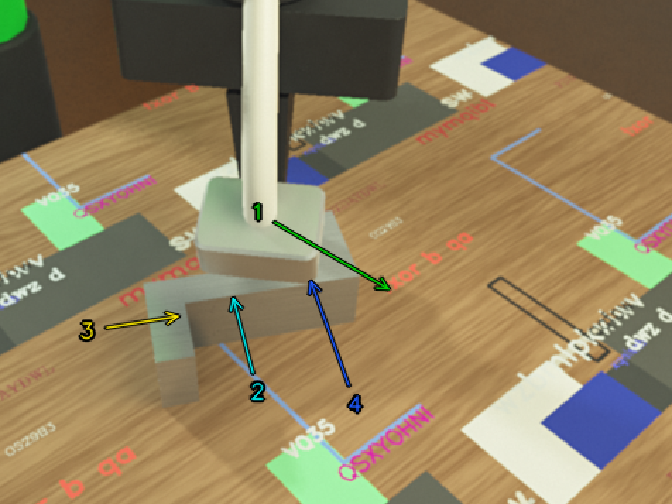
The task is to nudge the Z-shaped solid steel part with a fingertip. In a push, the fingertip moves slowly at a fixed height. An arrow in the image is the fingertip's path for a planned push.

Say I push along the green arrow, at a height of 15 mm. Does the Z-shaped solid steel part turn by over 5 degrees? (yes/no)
yes

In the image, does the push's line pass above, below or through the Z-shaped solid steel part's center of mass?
Above it

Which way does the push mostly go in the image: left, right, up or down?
right
